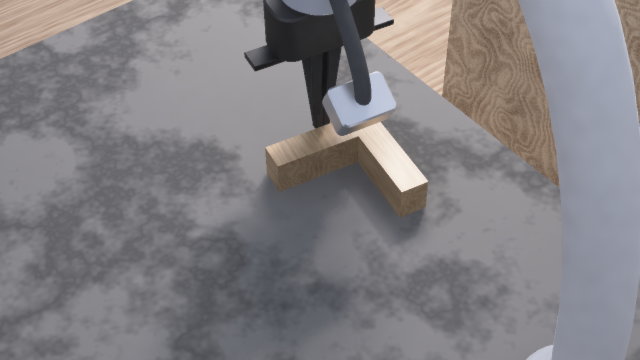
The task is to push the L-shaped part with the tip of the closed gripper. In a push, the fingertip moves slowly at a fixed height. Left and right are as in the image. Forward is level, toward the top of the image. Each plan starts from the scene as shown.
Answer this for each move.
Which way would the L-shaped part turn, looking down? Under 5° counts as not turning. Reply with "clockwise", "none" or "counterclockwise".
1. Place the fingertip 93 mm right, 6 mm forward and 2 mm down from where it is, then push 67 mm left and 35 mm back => counterclockwise
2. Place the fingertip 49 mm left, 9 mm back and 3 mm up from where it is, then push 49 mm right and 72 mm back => counterclockwise
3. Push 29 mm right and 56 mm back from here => none
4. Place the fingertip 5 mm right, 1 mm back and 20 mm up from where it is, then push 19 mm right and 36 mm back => none
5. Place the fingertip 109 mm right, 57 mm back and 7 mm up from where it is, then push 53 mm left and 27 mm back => clockwise
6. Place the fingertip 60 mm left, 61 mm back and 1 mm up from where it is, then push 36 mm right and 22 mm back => counterclockwise
